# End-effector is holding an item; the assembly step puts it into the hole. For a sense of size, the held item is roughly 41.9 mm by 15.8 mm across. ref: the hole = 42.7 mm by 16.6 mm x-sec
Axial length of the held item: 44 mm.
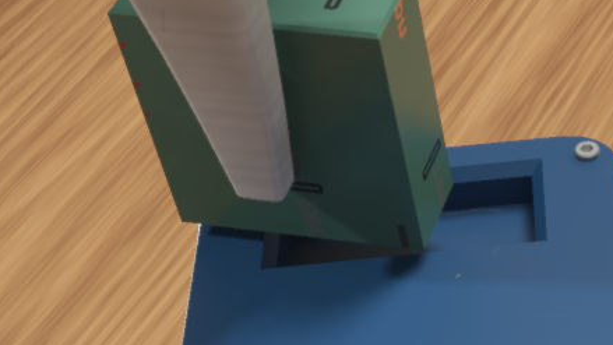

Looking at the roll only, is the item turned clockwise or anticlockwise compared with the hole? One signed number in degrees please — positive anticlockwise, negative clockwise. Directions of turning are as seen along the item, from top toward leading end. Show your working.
Across its leading end, its midline runs from (204, 192) to (436, 218)
Matched to the hole, that would run from (195, 217) to (441, 193)
So it's rolled about 17° clockwise
Final answer: -17

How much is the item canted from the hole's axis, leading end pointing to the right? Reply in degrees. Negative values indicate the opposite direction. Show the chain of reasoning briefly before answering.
Leading end at (319, 205)
30 mm back along its center line: (280, 63)
If it were straight, that would be at (280, 63)
The difference has a component of 0.0 px to the right
At about 6.67 px/mm, that's 0.0 / 6.67 = 0.0 mm
Its top leans asin(0.0 / 30) = 0° that way
Final answer: 0

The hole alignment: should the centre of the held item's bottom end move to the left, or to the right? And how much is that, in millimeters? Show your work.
Leading end at (319, 205), hole at (405, 212)
Gap along the axis ≈ 2.6 mm
Pushed straight in, it lands at (322, 216)
Its miss has a component of 82.1 px to the left
Scale that way ≈ 6.07 px/mm
Offset = 82.1 / 6.07 = 13.5 mm
Final answer: 13.5 mm right

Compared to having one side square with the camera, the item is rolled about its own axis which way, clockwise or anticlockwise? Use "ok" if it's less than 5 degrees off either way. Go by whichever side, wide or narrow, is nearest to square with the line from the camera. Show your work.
Across its leading end, its midline runs from (204, 192) to (436, 218)
Square to the camera, that would run from (195, 236) to (438, 175)
So it's rolled about 30° clockwise
Final answer: Clockwise
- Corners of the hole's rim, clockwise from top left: (280, 191), (530, 166), (534, 233), (273, 259)
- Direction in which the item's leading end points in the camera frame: [0.03, 0.70, 0.71]
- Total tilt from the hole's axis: 0 degrees
